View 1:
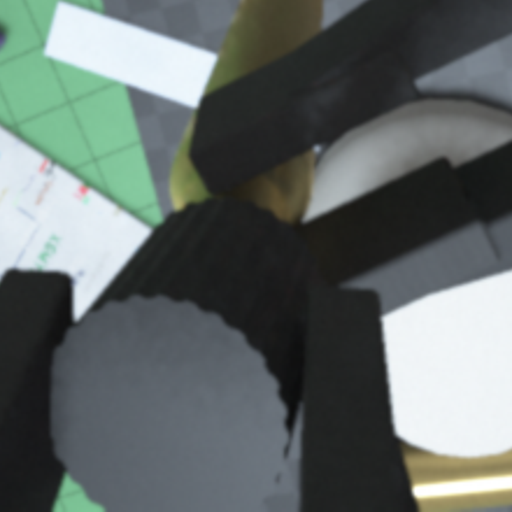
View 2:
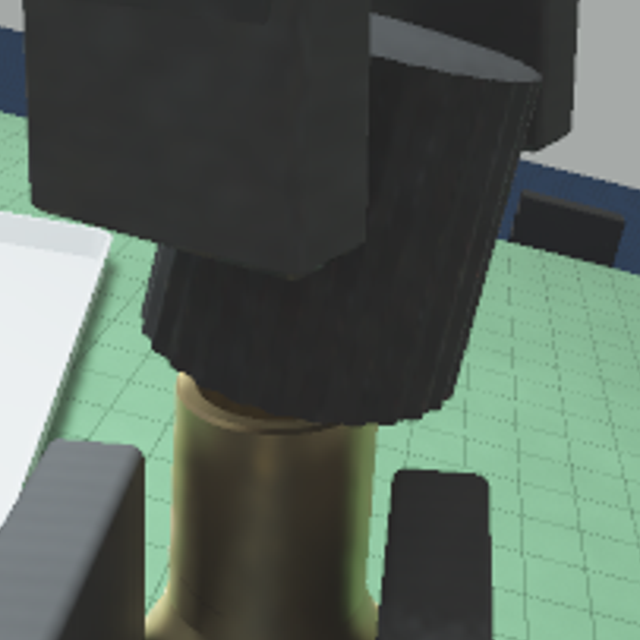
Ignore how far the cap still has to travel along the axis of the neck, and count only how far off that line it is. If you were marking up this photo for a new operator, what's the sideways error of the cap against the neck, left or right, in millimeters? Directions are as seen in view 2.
Right, 1 mm

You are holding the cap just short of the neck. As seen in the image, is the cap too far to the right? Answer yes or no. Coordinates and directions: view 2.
Yes

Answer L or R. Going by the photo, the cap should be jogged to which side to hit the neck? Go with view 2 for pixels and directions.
L

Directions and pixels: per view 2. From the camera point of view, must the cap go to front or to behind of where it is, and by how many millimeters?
To behind, 3 mm

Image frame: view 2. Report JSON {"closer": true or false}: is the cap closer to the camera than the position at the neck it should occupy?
{"closer": true}

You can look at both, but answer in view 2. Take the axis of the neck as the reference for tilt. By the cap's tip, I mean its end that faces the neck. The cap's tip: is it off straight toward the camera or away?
Toward, by 1.8°.

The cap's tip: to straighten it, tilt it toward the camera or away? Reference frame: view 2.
Away, by 1.8°.

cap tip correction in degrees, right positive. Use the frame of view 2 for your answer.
10.6
